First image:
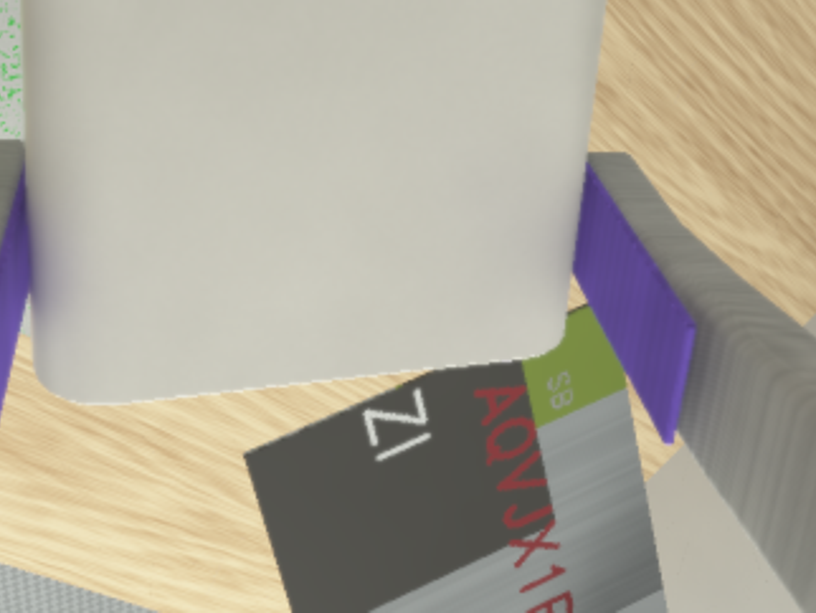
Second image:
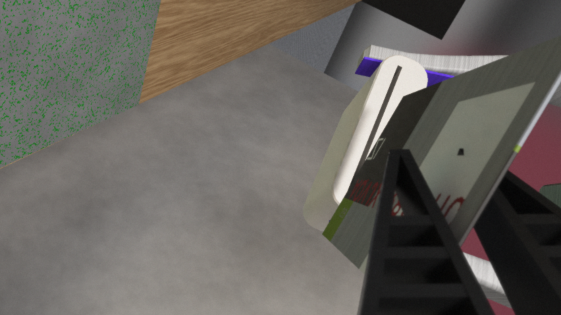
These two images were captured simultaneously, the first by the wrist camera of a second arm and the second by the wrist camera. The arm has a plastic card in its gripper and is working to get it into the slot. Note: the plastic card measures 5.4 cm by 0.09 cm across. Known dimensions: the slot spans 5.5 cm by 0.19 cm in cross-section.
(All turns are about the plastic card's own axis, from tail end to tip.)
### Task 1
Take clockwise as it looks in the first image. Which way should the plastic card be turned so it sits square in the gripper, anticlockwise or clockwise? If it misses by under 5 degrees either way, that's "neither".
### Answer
clockwise
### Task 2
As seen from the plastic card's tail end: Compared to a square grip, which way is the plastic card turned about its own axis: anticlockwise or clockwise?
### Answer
clockwise
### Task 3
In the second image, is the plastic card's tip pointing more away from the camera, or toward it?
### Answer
away
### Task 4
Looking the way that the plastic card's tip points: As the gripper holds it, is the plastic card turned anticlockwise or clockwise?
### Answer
clockwise
